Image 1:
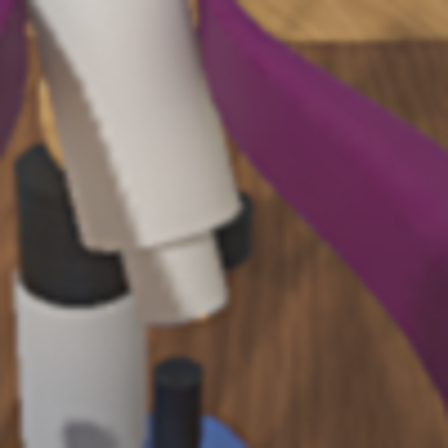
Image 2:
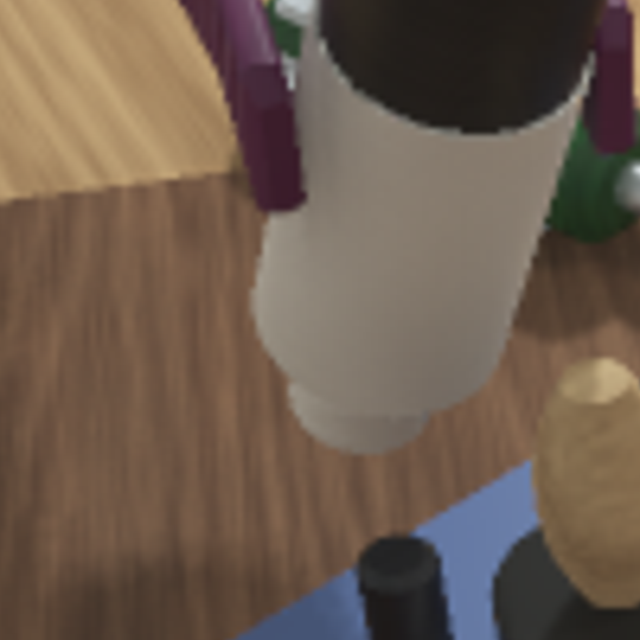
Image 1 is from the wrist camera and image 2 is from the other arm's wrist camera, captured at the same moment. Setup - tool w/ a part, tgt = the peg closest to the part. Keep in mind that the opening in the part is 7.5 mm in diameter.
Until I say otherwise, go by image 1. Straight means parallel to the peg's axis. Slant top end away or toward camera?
toward

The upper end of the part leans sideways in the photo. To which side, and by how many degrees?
Left, 14°

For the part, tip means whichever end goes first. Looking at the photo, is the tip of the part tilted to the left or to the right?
To the right.

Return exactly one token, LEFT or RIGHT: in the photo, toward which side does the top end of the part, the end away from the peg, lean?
LEFT

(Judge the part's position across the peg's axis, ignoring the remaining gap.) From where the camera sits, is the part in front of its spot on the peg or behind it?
in front
